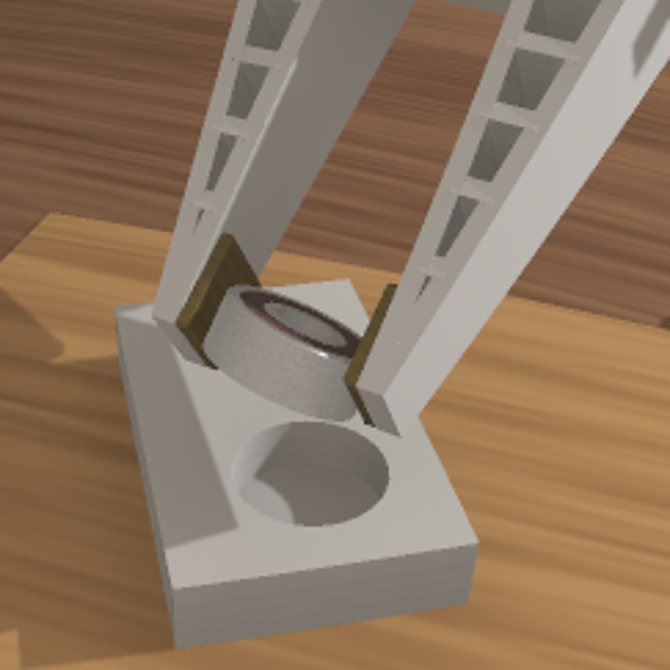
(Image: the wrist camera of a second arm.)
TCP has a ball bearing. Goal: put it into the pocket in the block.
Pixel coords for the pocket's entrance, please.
(310, 471)
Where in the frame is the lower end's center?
(279, 377)
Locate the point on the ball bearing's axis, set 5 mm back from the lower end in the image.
(293, 348)
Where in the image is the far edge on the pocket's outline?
(311, 421)
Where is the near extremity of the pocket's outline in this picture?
(309, 526)
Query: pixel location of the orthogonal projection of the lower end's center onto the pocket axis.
(314, 379)
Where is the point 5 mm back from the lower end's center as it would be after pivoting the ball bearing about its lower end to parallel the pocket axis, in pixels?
(280, 350)
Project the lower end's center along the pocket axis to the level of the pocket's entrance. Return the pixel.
(277, 469)
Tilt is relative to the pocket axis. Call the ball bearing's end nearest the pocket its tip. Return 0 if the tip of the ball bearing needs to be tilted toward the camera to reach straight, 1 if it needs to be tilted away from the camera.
1
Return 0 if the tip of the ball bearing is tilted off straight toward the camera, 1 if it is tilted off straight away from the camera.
0
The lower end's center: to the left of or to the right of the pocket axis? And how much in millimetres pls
5.2 mm left
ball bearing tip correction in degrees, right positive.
23
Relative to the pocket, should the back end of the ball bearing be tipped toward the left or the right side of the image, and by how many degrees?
Toward the left side, 23 degrees
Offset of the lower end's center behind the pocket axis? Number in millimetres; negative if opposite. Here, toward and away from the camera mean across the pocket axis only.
0.0
